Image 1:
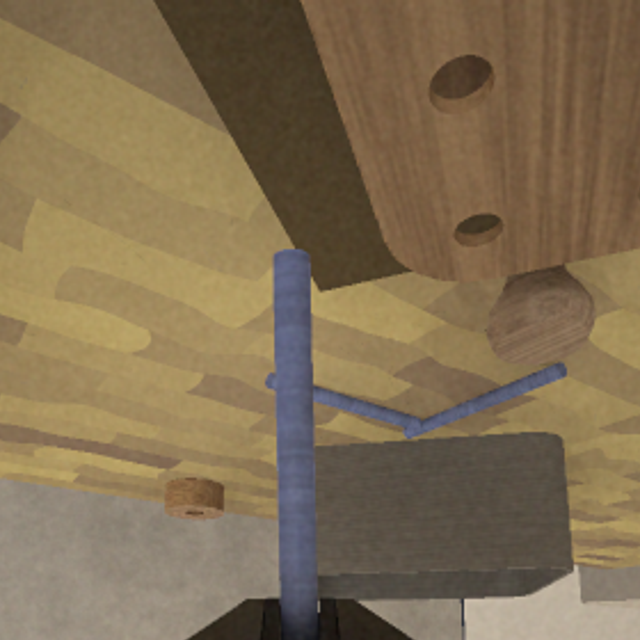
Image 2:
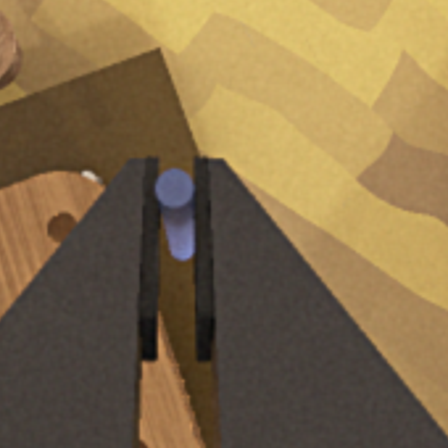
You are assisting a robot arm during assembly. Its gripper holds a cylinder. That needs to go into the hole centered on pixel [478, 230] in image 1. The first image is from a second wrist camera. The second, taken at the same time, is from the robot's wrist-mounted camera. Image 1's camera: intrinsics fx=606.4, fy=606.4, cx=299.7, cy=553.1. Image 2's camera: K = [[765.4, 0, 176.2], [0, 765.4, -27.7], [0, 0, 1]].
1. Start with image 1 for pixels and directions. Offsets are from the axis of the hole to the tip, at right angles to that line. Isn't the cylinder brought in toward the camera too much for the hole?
Yes
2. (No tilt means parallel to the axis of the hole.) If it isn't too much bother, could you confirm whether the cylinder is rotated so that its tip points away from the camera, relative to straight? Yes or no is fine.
No
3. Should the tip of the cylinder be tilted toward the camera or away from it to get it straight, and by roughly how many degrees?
Away from the camera, 9°
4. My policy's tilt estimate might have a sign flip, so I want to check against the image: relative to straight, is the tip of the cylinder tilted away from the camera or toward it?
The tip is tilted toward the camera.
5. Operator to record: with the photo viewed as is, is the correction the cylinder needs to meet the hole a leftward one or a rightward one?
Rightward
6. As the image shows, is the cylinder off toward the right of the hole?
No
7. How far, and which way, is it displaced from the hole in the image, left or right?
27 mm left
